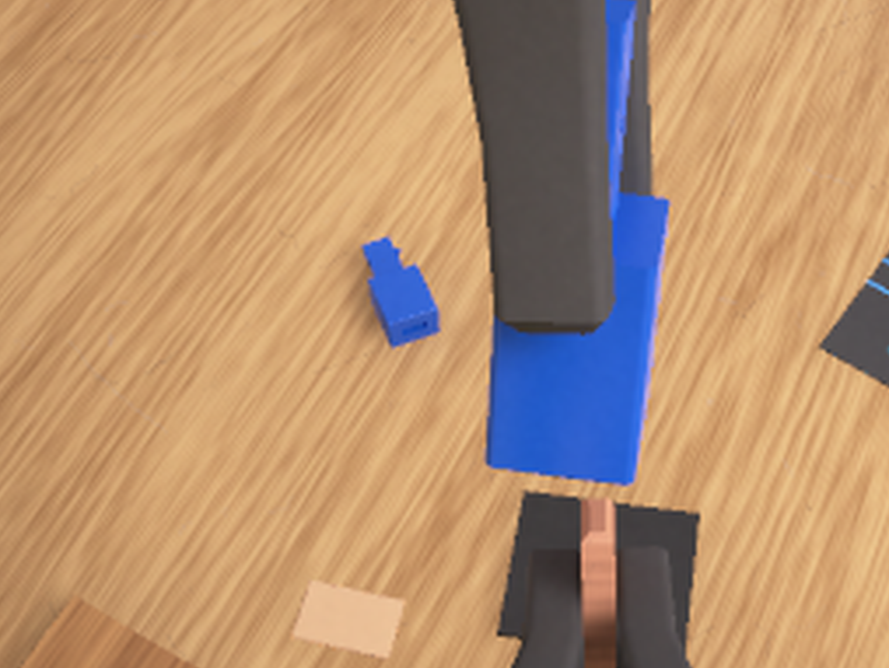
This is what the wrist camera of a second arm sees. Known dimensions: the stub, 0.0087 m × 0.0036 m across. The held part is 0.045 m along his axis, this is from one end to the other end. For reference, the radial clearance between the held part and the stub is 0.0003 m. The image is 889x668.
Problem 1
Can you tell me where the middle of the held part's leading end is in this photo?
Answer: (570, 430)
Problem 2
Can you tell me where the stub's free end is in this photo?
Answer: (597, 514)
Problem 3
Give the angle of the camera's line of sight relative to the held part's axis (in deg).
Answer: 61°
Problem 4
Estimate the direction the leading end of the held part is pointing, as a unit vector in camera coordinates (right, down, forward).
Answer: [-0.08, 0.94, 0.32]
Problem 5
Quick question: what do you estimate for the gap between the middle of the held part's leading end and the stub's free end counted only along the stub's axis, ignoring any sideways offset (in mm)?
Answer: 10.6 mm
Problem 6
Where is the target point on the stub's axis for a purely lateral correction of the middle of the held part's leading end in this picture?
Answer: (595, 429)
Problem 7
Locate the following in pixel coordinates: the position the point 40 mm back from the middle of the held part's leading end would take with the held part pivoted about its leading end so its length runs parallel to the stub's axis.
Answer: (560, 54)
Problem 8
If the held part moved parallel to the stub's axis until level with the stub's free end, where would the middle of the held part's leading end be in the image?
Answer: (573, 515)
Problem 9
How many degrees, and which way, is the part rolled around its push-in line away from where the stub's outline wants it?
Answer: 7° clockwise.
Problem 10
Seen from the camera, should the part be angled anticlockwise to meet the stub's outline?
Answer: Yes
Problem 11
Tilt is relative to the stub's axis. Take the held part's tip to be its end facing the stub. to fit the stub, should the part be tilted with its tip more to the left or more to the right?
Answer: right
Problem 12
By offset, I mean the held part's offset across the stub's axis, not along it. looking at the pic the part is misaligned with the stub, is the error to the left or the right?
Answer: to the left
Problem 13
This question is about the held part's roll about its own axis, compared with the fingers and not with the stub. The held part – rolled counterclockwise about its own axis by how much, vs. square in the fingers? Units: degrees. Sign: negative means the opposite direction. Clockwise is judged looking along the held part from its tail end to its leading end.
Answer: +3
